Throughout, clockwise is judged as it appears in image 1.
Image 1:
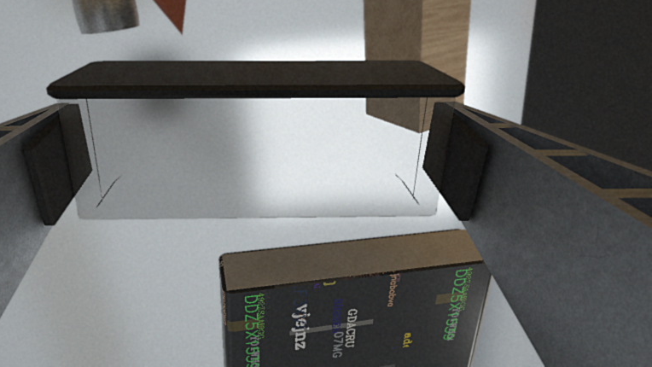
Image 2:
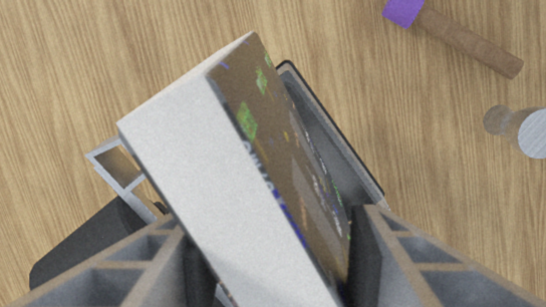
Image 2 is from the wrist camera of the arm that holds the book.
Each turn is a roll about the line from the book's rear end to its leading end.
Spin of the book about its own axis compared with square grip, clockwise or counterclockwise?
Clockwise

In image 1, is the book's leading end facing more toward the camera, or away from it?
Toward
